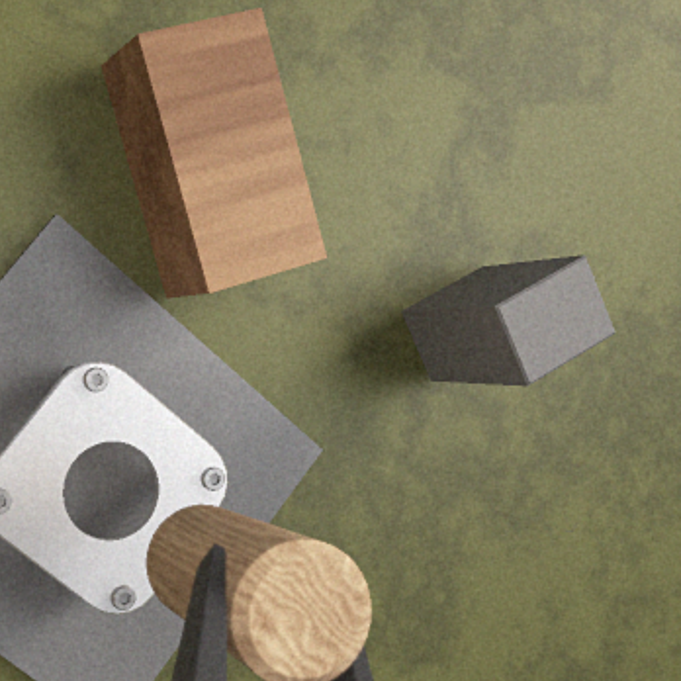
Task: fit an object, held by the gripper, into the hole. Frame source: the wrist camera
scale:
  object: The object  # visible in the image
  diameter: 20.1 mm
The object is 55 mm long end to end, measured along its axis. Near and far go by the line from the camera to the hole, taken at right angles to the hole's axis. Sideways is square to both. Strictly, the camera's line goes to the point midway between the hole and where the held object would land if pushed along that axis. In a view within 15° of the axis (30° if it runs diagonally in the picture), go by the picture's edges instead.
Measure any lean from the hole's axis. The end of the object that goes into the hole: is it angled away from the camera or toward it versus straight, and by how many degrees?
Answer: Away from the camera, 5.1°

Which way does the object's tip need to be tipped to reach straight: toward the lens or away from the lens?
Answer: Toward the lens, by 5.1°.

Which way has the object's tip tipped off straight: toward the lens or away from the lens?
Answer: Away from the lens, by 5.1°.

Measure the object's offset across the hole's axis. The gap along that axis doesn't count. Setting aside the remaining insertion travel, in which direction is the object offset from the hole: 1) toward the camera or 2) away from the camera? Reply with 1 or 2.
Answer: 2

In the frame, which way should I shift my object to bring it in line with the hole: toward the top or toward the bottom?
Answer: top
